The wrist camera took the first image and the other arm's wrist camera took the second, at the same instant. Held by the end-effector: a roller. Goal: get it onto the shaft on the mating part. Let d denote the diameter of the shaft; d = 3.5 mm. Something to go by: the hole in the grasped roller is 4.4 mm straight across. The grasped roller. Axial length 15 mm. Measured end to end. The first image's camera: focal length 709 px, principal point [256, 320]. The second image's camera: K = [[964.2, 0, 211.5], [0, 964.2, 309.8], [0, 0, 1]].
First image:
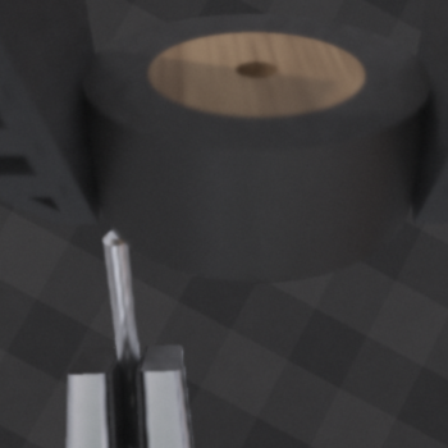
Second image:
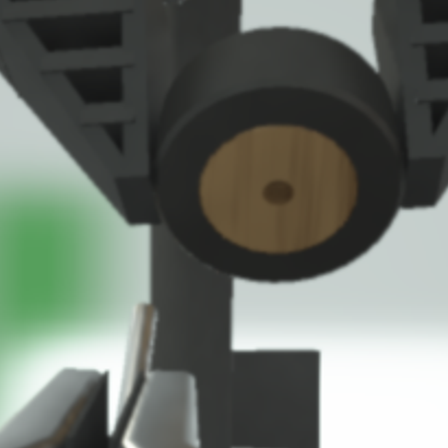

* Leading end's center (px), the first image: [255, 194]
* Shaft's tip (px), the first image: [115, 234]
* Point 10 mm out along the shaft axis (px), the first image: [107, 170]
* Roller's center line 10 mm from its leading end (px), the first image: [256, 113]
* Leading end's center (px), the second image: [278, 193]
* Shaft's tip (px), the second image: [144, 308]
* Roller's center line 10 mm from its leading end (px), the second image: [276, 152]
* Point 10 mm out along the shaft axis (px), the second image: [151, 262]
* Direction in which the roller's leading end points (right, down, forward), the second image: [-0.03, 0.69, -0.73]
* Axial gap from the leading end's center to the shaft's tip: 12.7 mm
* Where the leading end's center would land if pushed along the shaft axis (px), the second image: [277, 251]
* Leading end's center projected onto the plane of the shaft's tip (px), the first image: [251, 280]
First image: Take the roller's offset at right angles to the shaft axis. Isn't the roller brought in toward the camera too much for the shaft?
Yes
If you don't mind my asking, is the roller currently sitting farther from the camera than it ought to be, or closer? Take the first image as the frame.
closer
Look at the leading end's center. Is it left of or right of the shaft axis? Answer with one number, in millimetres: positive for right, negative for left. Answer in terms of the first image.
17.9
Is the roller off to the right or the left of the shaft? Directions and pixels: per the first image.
It's off to the right.
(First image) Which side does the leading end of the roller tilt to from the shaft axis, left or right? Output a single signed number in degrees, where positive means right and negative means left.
1
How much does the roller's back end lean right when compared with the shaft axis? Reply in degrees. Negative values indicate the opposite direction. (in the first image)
-1
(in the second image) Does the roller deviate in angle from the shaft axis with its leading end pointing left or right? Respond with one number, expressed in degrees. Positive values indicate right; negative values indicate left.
1
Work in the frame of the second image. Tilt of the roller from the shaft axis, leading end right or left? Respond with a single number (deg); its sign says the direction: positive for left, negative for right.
-1
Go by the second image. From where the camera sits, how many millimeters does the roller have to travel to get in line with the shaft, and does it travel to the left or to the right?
17.3 mm, to the left
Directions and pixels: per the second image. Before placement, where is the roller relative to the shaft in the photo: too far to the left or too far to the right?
It's too far to the right.
